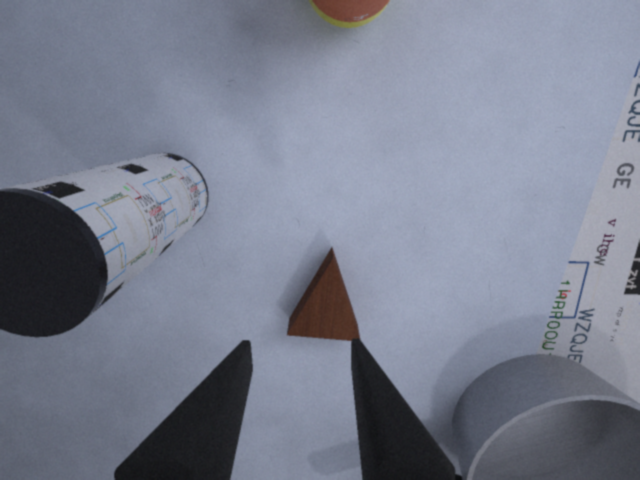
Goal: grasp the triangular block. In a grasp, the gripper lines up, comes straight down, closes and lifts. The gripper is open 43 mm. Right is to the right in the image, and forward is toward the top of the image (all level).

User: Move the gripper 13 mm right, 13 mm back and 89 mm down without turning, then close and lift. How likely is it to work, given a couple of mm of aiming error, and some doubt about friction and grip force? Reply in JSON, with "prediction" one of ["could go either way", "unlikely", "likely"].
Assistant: {"prediction": "could go either way"}

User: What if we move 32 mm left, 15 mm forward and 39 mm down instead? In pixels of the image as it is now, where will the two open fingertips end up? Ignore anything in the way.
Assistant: (200, 285) and (283, 283)

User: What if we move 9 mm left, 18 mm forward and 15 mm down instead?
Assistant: (236, 301) and (330, 300)
